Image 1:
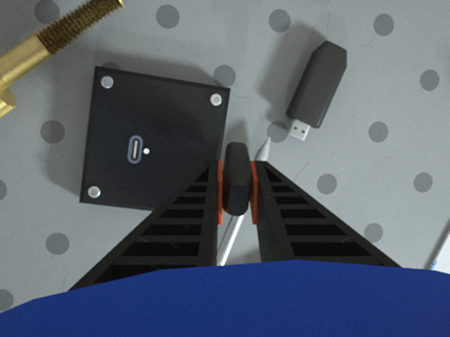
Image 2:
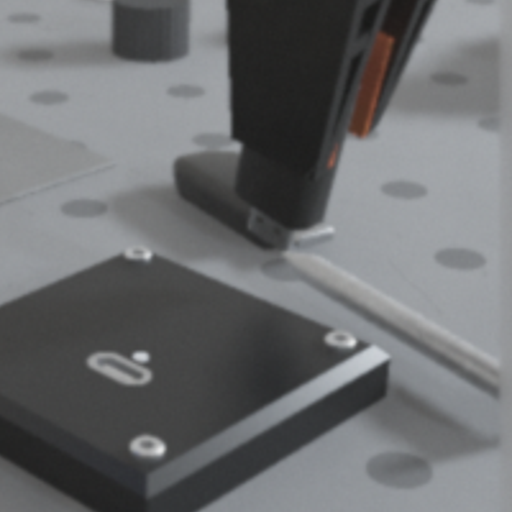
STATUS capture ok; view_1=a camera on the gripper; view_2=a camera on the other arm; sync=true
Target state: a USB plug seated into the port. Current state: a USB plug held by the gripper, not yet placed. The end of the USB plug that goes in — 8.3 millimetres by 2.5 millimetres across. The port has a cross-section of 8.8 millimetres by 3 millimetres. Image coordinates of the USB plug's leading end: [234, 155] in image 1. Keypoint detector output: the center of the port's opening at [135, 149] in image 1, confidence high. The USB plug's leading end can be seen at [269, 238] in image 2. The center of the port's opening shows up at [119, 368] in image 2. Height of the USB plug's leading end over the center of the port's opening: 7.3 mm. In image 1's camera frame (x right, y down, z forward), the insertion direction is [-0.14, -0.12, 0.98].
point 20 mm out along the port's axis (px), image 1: [130, 154]
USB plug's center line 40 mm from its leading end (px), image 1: [237, 199]
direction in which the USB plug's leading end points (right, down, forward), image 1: [0.00, -0.36, 0.93]
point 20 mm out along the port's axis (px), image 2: [119, 243]
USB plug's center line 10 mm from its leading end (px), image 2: [281, 188]
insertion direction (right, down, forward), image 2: [0.00, 0.88, 0.48]
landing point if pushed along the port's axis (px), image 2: [267, 279]
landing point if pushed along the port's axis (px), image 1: [231, 153]

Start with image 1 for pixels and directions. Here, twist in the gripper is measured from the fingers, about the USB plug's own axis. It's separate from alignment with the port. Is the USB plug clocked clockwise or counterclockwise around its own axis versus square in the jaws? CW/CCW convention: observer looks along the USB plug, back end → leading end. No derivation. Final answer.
clockwise

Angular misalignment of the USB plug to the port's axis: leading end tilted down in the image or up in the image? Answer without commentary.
up

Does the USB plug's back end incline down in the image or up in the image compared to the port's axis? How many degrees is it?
down, 14°

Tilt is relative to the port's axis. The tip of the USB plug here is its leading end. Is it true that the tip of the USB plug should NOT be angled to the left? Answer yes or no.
no

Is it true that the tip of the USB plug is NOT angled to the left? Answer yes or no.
yes

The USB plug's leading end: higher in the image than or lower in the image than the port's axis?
lower

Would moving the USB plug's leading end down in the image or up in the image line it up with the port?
up

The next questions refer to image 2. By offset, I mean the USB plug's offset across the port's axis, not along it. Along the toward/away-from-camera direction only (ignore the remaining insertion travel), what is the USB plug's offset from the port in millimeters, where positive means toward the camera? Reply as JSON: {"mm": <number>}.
{"mm": -30.8}
